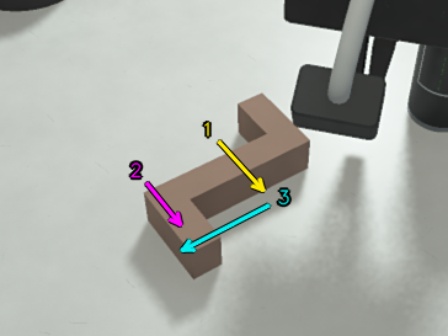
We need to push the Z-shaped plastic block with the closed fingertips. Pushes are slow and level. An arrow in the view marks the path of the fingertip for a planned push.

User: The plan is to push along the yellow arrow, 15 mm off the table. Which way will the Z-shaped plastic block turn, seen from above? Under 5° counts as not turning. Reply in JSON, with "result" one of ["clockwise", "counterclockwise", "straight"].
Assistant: {"result": "clockwise"}
